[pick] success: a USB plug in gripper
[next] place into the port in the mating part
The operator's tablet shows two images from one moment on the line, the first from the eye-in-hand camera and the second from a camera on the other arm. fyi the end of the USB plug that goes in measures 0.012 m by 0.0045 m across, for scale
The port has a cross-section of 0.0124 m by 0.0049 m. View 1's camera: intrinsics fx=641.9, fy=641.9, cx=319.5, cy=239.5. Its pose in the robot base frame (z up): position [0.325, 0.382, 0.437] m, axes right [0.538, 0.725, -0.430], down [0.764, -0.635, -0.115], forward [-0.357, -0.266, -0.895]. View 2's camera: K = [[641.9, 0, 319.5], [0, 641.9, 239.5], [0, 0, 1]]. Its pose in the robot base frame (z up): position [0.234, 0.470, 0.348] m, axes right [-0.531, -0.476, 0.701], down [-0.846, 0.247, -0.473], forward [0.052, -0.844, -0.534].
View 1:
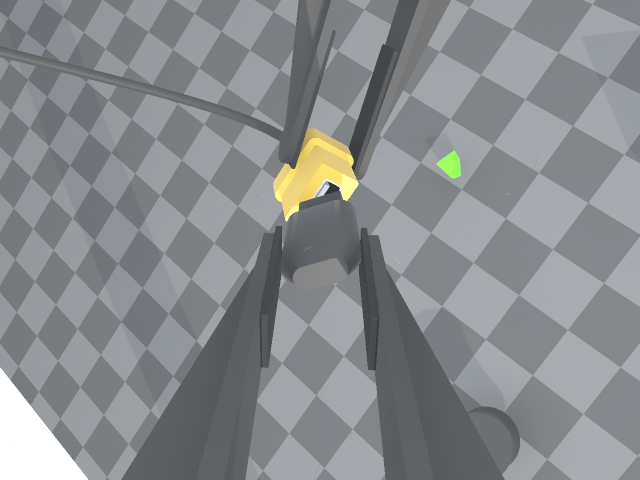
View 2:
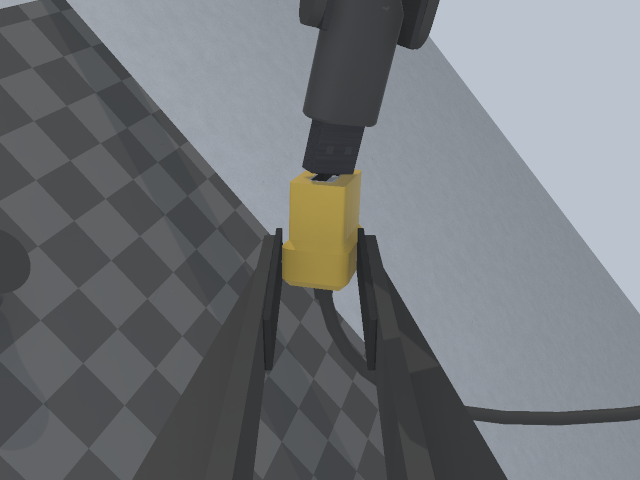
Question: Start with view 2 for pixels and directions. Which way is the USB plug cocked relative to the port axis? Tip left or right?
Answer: left

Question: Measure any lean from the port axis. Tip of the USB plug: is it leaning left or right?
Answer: Left.

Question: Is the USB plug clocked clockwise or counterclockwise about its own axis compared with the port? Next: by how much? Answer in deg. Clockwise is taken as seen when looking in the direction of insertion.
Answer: 40.1 degrees clockwise

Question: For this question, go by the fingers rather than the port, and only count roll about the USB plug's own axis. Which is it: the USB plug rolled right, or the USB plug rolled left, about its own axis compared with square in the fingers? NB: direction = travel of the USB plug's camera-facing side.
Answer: right

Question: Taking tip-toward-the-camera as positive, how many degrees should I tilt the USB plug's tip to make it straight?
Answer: 3.5 degrees

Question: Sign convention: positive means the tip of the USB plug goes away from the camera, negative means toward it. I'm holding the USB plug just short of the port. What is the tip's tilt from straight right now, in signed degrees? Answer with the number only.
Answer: 3.5

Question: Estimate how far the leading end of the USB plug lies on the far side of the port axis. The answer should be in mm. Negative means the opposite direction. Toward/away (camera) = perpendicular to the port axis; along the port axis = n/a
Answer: 0.0
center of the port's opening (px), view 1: (321, 201)
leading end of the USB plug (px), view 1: (322, 203)
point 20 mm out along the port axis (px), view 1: (333, 238)
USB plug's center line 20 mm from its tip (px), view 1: (321, 232)
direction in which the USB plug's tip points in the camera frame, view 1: [0.01, -0.42, 0.91]
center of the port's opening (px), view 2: (327, 175)
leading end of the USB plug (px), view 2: (327, 171)
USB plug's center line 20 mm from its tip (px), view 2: (348, 84)
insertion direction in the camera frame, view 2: [-0.03, 0.95, 0.30]
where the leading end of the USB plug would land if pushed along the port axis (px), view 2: (327, 175)
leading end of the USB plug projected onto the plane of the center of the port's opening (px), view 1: (321, 201)
